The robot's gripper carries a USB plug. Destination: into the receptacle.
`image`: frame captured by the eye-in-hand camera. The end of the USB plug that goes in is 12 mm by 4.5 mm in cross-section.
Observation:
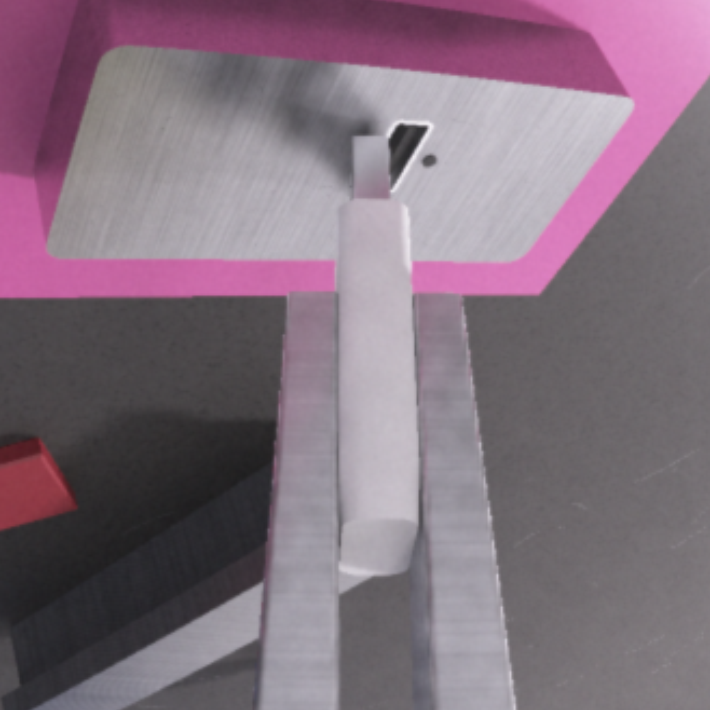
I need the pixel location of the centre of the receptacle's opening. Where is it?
[394, 157]
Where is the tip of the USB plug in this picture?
[368, 165]
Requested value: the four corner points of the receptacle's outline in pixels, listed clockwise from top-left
[397, 122], [430, 125], [391, 190], [359, 188]
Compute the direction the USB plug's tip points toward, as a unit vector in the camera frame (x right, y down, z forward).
[-0.01, -0.85, 0.53]
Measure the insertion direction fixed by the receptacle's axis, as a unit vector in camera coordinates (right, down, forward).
[-0.29, -0.81, 0.51]
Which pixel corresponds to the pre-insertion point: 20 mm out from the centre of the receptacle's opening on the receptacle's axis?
[446, 279]
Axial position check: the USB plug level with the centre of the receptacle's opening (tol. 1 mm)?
Yes
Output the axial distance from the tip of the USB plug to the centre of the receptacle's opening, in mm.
0.8
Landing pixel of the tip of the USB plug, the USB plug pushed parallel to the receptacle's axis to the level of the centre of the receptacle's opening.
[366, 160]
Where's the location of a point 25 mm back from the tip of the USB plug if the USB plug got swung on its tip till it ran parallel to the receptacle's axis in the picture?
[432, 324]
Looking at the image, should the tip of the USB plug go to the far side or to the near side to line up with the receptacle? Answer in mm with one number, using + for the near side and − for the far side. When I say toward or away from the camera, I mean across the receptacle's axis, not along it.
-1.7
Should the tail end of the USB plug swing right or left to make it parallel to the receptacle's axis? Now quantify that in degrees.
16° right
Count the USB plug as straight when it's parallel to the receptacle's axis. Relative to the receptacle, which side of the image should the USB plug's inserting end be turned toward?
Left
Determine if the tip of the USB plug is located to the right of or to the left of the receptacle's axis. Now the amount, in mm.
3.5 mm left
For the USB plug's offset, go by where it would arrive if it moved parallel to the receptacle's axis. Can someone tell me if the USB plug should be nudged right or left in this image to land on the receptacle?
It should be nudged right.
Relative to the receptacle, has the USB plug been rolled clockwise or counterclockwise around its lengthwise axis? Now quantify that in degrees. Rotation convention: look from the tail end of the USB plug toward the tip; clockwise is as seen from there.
21° counterclockwise
